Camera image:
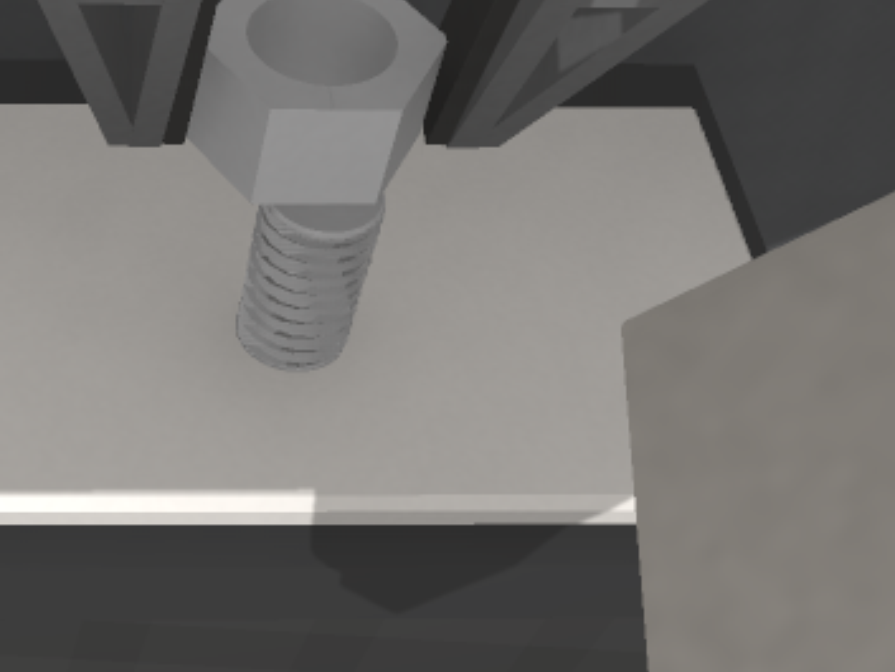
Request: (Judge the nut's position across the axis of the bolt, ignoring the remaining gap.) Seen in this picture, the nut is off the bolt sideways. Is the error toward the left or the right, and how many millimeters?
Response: Toward the left, 2 mm
